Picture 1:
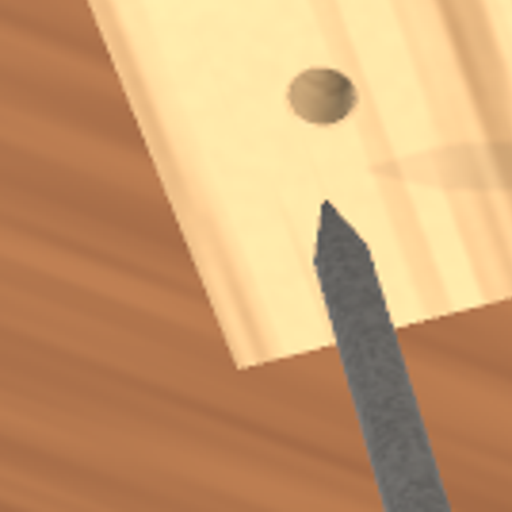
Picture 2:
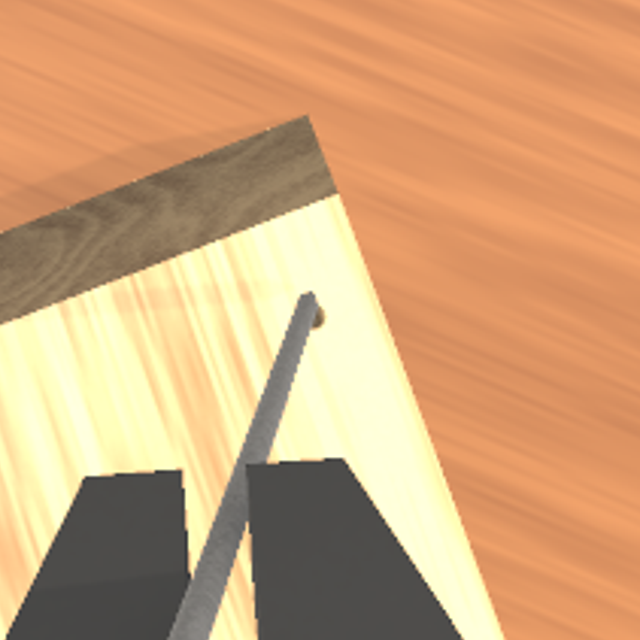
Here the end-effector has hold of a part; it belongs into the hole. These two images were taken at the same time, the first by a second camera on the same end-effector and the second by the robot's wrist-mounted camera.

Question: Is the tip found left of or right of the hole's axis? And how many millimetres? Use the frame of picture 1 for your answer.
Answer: right, 0.5 mm
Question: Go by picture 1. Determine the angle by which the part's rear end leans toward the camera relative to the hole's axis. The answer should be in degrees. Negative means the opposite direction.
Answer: -3
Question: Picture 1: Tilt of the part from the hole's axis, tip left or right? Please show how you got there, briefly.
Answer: Tip at (325, 204)
10 mm back along its center line: (381, 390)
If it were straight, that would be at (309, 379)
The difference has a component of 72.7 px right
At about 30.0 px/mm, that's 72.7 / 30.0 = 2.4 mm
Its rear end leans asin(2.4 / 10) = 14° that way, so its tip points left
Answer: left
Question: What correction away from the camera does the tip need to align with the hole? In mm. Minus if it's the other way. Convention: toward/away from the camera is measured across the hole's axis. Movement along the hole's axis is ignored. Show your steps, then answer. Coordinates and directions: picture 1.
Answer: Picture 1: tip at (325, 204), hole at (321, 99)
Picture 2: tip at (311, 292), hole at (313, 317)
Let g be the gap along the axis, d the offset away from picture 1's camera, and s the offset to the right in picture 1
s ≈ 0.5 mm
In picture 1 it looks 3.7 mm out along the axis: 0.54 g + 0.84 d = 3.7
In picture 2 it looks -2.1 mm out along the axis: 0.41 g - 0.87 d - 0.26 s = -2.1
Solving: g = 1.9 mm, d = 3.2 mm
Answer: -3.2
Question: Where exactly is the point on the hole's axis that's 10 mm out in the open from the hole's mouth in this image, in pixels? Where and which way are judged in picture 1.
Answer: (305, 264)
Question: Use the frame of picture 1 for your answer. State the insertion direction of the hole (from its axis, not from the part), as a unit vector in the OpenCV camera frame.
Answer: [-0.01, -0.37, 0.93]
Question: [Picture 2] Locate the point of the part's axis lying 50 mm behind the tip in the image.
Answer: (194, 623)
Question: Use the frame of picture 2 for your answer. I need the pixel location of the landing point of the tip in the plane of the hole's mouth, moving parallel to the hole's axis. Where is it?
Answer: (309, 284)
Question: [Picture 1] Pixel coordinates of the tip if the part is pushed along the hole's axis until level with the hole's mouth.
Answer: (328, 174)
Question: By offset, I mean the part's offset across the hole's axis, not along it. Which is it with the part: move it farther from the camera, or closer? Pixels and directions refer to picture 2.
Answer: Move it farther from the camera, 3.2 mm.
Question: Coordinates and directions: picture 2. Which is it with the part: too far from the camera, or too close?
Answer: Too close to the camera, 3.2 mm.
